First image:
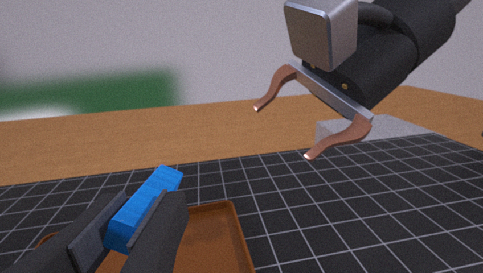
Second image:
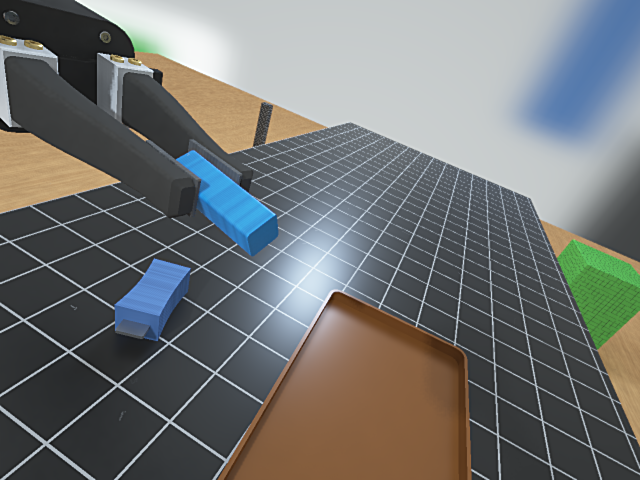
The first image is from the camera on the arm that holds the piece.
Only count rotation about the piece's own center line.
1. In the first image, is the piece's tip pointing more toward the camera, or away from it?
away

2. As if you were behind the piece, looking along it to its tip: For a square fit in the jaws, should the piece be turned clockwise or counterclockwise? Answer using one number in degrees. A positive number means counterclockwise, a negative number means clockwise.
28
